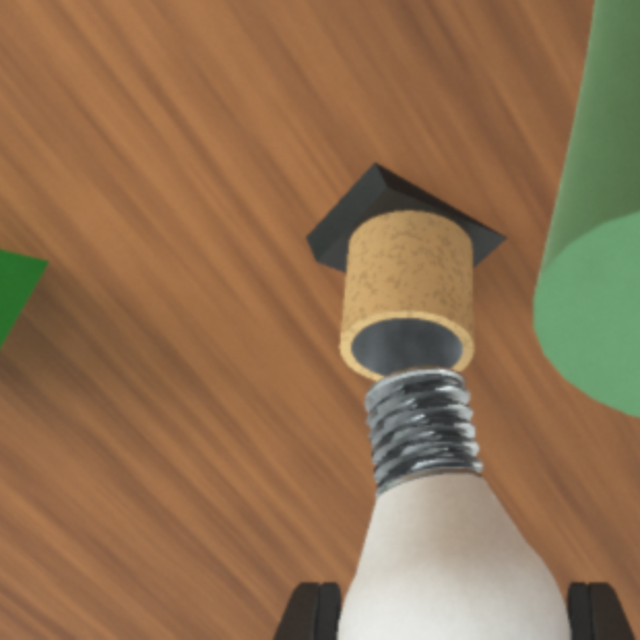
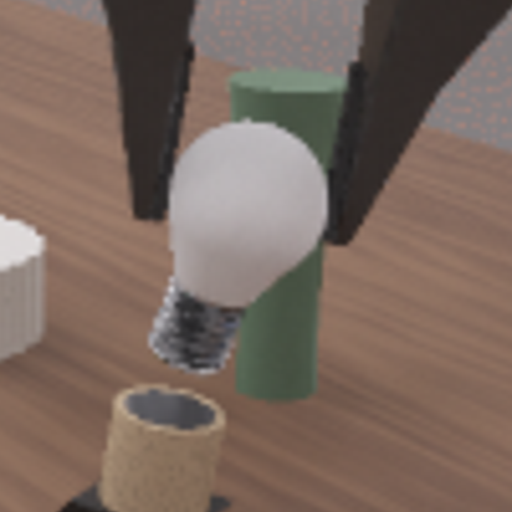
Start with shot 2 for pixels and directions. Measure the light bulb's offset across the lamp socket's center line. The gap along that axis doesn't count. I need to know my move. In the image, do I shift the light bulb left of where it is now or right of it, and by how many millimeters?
Left of it, 0.6 mm
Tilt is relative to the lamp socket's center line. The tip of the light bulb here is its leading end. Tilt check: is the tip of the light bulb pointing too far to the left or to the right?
left
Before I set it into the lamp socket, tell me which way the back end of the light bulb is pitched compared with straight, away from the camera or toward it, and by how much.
Toward the camera by 5°
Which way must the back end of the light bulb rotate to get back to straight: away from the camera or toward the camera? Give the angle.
Away from the camera, 5°
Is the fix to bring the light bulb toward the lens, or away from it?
Toward the lens, 4.0 mm.
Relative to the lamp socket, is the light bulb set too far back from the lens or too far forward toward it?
Too far back from the lens, 4.0 mm.
